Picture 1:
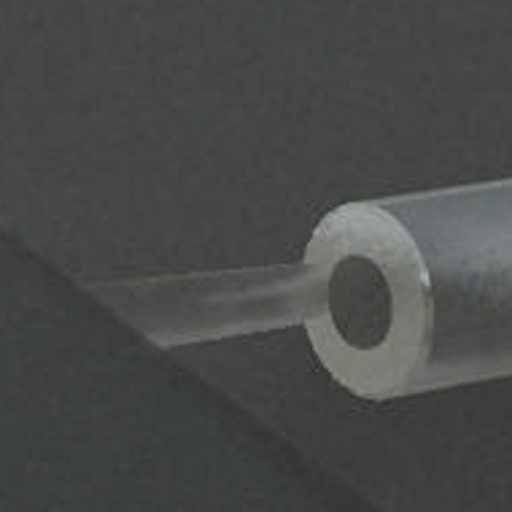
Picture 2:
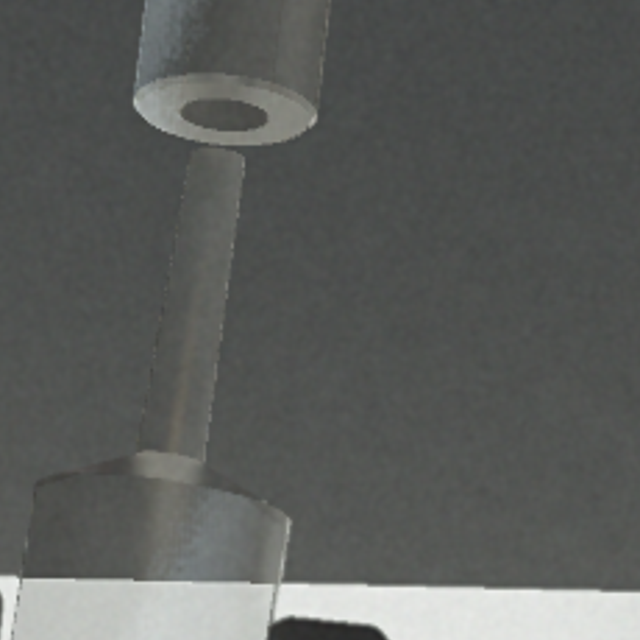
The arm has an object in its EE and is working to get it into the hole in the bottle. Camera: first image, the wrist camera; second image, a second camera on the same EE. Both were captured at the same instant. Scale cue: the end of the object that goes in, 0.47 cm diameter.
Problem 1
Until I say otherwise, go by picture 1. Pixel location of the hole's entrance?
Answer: (359,302)
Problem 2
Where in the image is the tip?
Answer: (309,292)
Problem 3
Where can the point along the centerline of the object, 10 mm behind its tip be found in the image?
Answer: (174,310)
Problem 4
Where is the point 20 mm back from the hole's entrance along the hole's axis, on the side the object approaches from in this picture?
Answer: (78,351)
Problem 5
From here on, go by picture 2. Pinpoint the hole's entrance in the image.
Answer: (224,115)
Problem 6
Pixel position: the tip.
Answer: (217,157)
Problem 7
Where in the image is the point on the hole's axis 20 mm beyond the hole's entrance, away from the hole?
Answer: (189,410)
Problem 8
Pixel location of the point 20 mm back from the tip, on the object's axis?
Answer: (171,445)
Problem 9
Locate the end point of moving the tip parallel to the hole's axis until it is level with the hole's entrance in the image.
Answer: (221,126)
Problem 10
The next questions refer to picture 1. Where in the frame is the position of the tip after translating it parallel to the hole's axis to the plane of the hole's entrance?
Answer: (337,287)
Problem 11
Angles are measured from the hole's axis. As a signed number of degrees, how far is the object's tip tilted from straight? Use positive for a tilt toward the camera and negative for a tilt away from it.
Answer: -2.0°
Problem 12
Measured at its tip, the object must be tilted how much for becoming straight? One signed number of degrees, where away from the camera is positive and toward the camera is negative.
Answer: -2.0°
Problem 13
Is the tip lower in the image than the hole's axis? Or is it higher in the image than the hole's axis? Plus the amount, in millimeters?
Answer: 1 mm higher
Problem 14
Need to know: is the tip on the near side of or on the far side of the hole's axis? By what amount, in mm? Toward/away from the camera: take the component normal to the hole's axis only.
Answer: 2 mm to the far side
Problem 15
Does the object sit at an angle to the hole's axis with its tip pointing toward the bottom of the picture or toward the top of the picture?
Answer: Down
